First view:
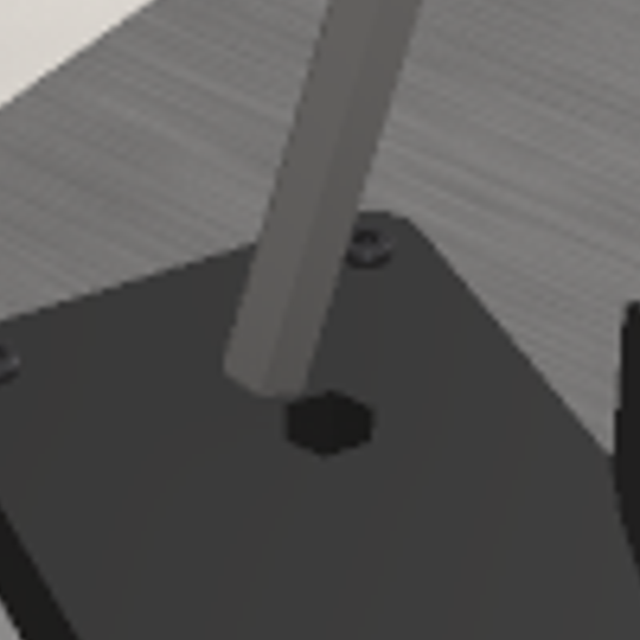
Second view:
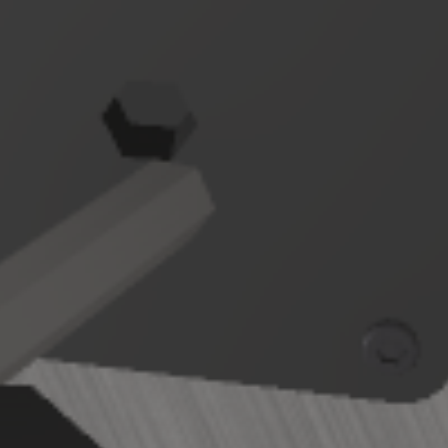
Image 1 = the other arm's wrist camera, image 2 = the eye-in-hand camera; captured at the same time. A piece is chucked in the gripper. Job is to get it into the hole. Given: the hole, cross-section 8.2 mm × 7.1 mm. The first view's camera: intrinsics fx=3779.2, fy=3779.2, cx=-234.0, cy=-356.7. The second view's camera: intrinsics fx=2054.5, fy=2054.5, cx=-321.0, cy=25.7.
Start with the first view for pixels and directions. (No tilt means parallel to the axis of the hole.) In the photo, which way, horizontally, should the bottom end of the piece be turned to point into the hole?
Right

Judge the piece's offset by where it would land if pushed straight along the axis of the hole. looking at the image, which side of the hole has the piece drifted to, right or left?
left

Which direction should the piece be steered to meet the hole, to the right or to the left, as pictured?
It should be steered to the right.

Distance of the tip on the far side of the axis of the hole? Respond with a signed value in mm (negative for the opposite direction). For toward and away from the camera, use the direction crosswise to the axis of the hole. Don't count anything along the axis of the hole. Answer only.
5

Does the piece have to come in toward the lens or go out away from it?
in

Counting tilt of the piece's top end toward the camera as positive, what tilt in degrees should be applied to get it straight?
6°

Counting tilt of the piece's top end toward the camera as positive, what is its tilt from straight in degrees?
-6°

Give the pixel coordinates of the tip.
[262, 374]

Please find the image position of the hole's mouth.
[327, 423]

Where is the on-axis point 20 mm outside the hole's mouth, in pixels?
[314, 221]

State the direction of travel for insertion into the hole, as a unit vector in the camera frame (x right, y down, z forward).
[0.12, 0.88, 0.47]

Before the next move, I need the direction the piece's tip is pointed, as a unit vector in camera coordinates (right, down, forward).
[-0.20, 0.89, 0.40]

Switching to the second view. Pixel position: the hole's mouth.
[149, 120]

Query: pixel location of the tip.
[175, 197]

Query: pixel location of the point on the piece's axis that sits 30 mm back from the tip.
[23, 307]

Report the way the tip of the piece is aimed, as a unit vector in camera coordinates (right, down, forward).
[0.57, -0.21, 0.79]

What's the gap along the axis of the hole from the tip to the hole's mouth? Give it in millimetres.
1 mm

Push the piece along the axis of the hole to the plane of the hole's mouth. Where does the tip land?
[176, 193]

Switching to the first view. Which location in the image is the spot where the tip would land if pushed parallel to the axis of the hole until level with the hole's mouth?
[262, 386]
